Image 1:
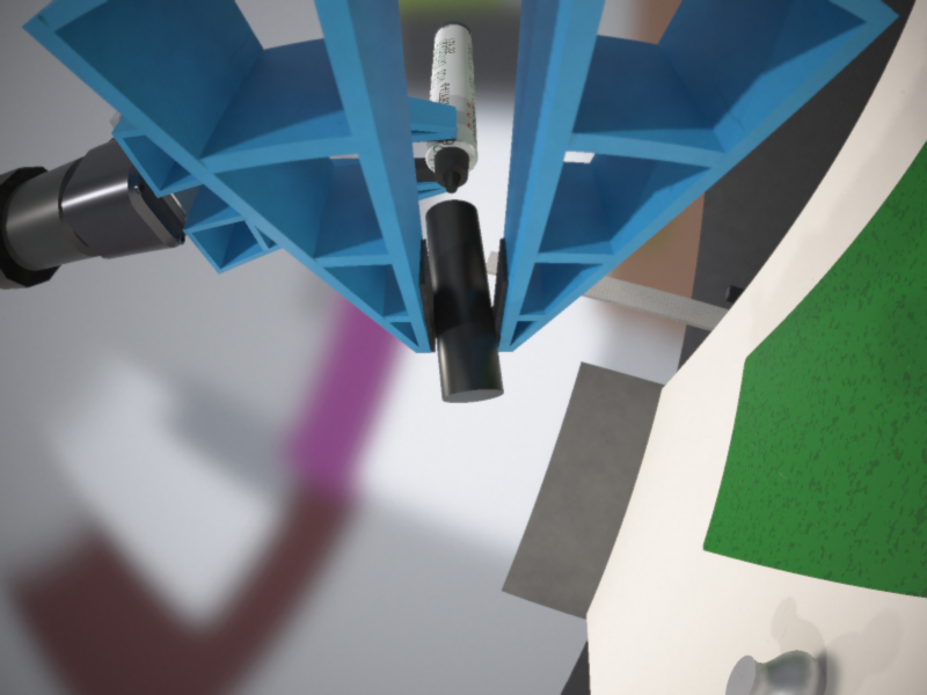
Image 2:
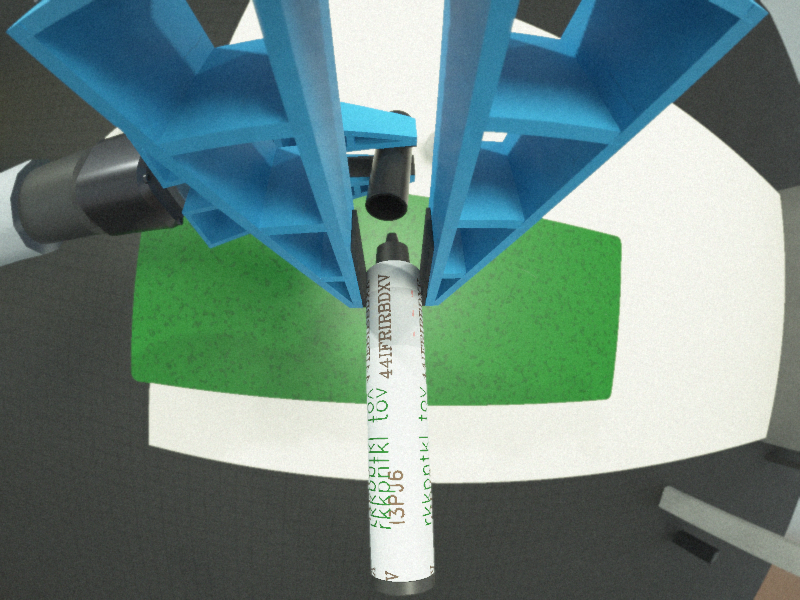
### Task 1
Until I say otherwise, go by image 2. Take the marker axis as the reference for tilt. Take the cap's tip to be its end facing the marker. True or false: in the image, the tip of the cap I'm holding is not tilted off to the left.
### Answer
False

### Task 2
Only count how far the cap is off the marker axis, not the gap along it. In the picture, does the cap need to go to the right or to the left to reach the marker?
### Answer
It needs to go to the right.

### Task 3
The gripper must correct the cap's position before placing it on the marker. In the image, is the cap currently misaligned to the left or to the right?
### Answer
To the left

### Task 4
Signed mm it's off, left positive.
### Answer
2 mm

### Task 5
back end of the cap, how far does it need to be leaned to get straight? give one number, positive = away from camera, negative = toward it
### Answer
-6°

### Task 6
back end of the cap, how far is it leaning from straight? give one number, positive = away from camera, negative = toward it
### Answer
+6°
